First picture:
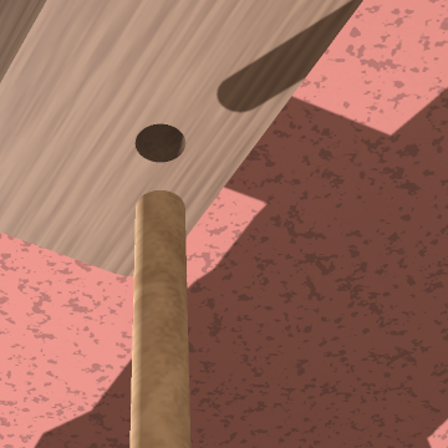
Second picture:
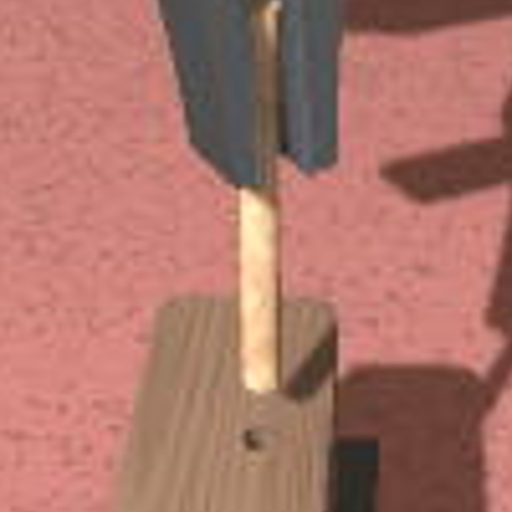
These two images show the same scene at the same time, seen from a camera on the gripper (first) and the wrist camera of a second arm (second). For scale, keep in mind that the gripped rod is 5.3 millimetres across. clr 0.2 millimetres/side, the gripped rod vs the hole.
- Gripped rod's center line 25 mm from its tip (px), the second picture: (260, 232)
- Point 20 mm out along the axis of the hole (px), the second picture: (261, 326)
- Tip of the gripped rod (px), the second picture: (261, 379)
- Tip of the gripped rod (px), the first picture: (160, 208)
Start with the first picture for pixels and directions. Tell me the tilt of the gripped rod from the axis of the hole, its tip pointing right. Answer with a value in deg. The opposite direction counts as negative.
0
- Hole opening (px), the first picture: (160, 143)
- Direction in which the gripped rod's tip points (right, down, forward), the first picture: [0.00, -0.60, 0.80]
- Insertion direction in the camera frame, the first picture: [0.00, -0.60, 0.80]
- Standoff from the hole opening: 11 mm
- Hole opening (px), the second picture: (262, 437)
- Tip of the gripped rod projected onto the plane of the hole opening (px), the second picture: (262, 437)
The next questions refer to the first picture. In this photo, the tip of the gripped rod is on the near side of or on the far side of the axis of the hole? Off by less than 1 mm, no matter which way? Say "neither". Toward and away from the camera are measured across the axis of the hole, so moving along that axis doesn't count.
neither
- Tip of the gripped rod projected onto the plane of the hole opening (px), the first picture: (160, 143)
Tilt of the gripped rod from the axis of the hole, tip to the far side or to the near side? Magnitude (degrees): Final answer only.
0°
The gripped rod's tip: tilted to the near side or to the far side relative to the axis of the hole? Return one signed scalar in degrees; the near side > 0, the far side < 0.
0
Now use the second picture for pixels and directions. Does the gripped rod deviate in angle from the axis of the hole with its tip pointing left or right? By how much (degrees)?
0°
